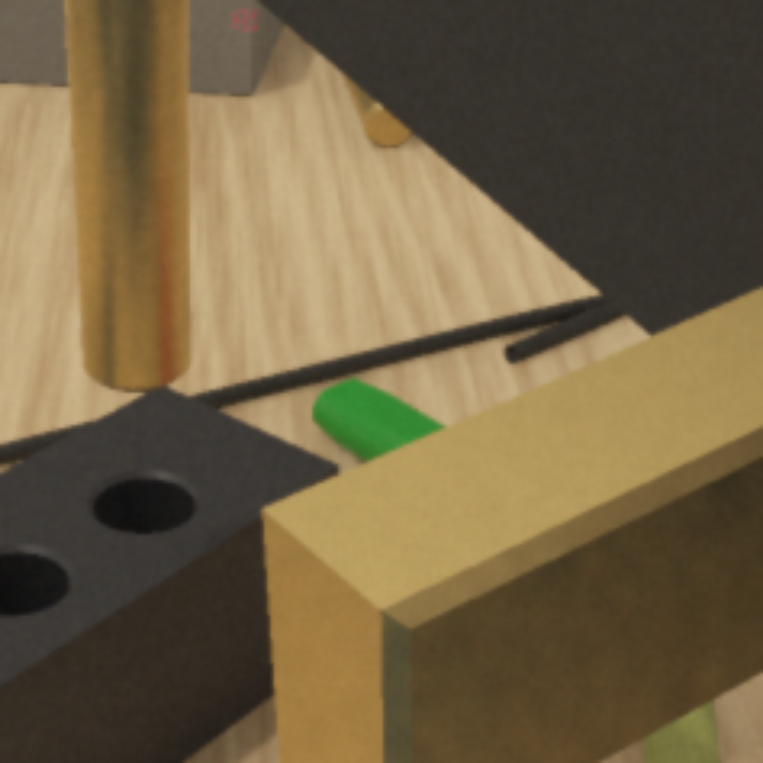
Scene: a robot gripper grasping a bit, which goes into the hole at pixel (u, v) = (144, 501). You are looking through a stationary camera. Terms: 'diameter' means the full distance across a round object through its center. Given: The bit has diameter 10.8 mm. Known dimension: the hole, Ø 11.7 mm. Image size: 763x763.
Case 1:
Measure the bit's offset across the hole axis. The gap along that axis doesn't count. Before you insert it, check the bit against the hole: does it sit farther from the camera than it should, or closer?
Closer
